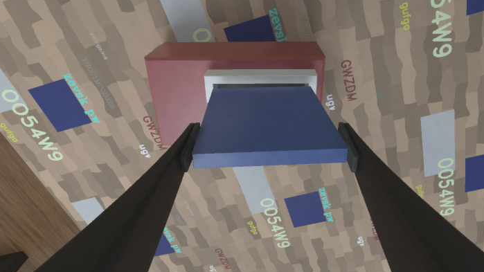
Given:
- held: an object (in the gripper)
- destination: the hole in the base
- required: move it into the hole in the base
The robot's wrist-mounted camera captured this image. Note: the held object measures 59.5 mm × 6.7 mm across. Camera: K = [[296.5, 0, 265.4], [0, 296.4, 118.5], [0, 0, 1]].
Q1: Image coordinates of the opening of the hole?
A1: (260, 89)
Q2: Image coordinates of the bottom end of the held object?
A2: (262, 92)
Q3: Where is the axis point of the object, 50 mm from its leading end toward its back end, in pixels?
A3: (267, 128)
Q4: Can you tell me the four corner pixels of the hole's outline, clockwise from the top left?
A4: (212, 83), (308, 83), (308, 95), (213, 95)
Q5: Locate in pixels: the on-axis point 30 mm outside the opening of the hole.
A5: (259, 109)
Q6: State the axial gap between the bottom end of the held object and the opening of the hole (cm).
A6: 0.88 cm
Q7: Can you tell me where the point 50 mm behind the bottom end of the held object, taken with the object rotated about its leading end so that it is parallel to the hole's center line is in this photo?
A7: (259, 133)
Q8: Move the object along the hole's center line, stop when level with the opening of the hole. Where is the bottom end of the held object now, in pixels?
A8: (262, 87)
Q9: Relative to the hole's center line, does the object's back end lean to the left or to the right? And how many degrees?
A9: right, 4°
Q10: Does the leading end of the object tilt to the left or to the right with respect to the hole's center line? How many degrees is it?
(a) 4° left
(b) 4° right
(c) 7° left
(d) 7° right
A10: a
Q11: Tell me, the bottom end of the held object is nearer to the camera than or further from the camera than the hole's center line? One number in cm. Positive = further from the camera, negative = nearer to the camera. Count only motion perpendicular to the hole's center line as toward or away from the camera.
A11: -0.17
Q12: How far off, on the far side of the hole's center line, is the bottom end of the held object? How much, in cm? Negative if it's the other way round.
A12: -0.17
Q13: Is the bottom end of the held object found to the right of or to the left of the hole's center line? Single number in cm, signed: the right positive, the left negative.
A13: 0.10
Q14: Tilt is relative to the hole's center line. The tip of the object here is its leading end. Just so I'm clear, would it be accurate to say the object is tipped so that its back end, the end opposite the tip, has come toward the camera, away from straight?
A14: Yes
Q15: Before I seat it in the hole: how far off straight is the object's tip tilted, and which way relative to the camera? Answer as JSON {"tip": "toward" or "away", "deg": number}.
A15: {"tip": "away", "deg": 3}
